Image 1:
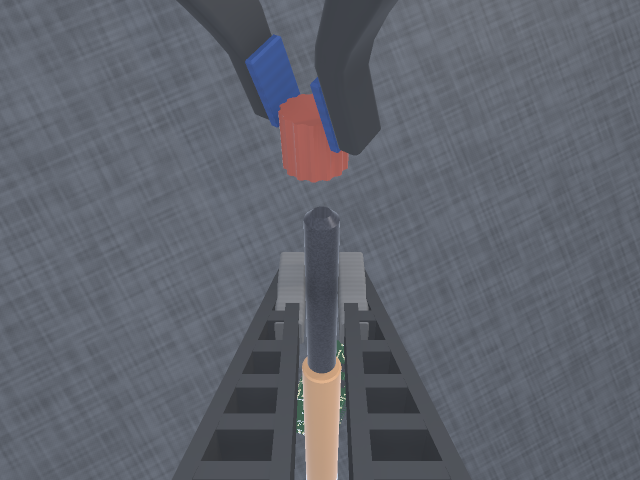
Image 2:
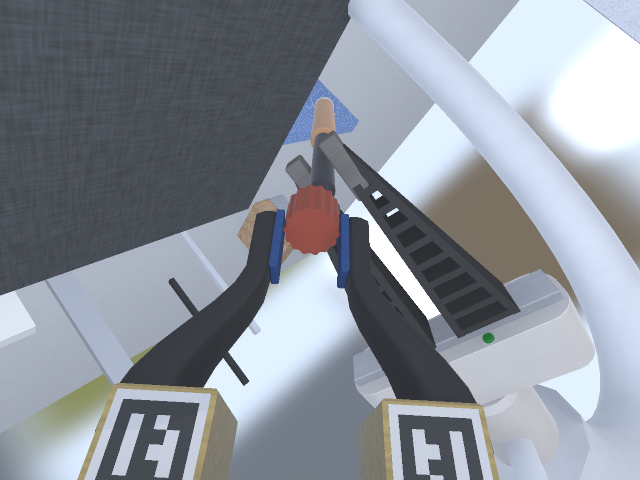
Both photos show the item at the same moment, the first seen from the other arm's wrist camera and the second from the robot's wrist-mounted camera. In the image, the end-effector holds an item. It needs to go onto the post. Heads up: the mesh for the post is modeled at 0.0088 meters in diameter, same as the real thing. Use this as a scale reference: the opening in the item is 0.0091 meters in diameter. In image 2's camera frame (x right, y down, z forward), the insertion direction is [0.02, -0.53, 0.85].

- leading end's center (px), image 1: (315, 163)
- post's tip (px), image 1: (321, 212)
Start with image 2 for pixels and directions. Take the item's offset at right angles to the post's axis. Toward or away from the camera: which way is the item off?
Toward the camera
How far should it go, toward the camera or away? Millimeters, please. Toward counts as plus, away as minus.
-1 mm
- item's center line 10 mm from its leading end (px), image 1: (314, 124)
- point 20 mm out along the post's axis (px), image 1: (321, 137)
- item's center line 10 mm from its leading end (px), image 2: (312, 225)
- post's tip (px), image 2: (322, 193)
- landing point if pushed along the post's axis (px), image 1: (316, 206)
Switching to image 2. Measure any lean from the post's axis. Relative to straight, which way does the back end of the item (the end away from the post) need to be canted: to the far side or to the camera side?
Camera side
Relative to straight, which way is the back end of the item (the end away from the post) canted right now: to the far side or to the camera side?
Far side
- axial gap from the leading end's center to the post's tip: 12 mm
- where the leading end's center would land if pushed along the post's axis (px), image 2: (314, 190)
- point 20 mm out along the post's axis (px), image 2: (321, 223)
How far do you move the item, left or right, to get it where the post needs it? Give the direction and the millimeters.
3 mm right
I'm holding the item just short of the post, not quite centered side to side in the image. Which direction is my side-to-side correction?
Rightward.
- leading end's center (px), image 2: (313, 207)
